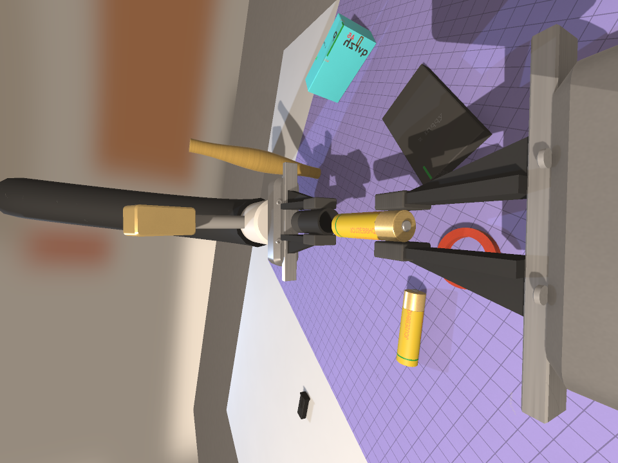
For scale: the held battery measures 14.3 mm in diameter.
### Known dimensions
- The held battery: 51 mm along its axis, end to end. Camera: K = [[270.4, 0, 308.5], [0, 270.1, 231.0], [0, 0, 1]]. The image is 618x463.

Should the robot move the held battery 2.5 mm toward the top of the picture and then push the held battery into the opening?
Yes. It's already straight, so go ahead.
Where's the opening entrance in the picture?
(329, 221)
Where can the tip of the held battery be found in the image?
(341, 225)
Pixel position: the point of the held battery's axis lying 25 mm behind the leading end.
(368, 225)
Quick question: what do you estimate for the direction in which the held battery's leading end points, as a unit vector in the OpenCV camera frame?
[-0.46, -0.02, 0.89]
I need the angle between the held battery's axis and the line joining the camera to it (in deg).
34
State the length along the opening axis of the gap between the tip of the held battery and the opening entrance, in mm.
13.7
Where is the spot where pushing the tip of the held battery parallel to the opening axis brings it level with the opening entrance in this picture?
(329, 225)
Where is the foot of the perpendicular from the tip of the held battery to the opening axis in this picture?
(341, 221)
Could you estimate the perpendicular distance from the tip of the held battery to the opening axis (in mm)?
2.5
